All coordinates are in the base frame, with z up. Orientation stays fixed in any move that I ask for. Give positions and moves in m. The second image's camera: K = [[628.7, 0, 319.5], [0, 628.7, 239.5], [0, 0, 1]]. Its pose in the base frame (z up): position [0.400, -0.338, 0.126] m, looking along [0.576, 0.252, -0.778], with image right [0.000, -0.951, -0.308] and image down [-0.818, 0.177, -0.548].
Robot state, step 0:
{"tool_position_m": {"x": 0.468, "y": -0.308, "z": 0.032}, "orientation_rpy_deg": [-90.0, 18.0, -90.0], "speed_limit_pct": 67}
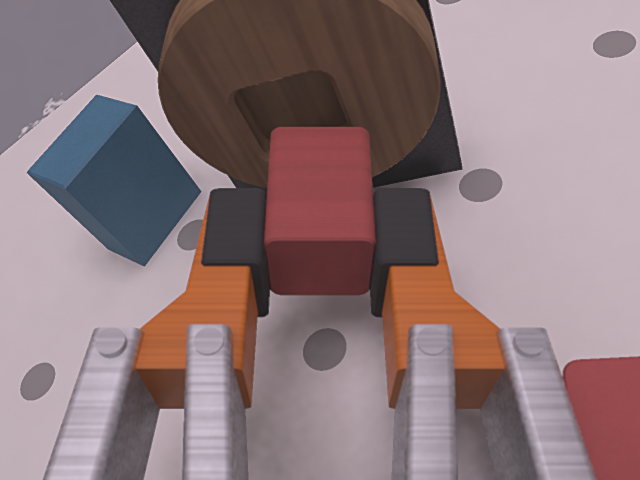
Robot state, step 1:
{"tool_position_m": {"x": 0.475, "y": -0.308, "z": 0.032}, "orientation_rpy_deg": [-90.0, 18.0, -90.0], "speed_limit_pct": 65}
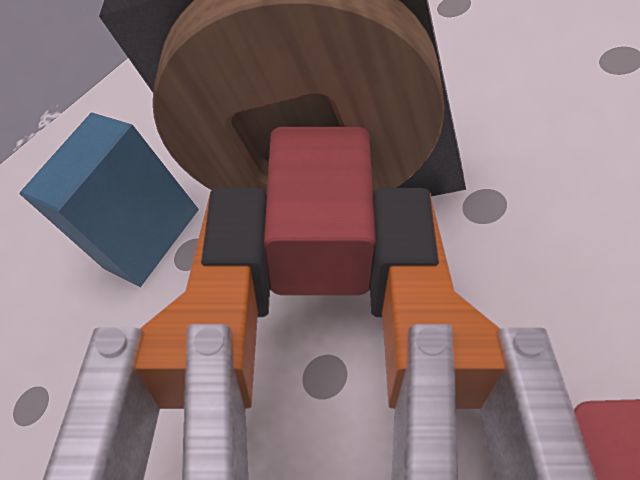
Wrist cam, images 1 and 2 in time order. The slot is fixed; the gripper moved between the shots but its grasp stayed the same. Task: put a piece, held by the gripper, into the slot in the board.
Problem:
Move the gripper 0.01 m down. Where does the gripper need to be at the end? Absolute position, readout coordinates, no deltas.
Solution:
{"x": 0.475, "y": -0.308, "z": 0.022}
